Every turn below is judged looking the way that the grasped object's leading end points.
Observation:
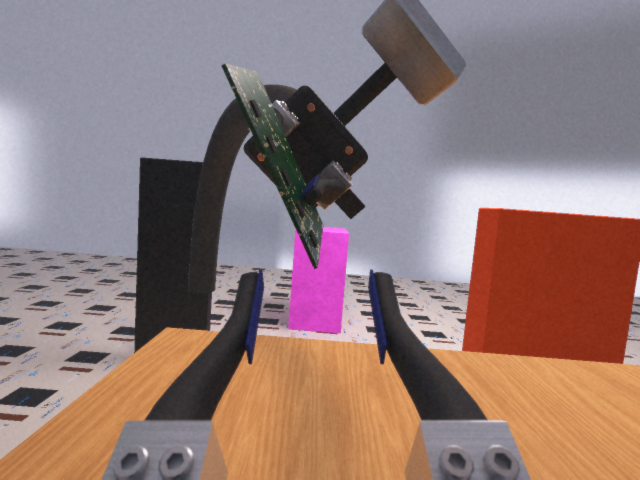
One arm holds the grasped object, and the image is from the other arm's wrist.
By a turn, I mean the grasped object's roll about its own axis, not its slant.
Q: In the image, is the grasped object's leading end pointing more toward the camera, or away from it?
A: Toward
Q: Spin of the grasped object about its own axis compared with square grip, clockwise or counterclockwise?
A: Counterclockwise
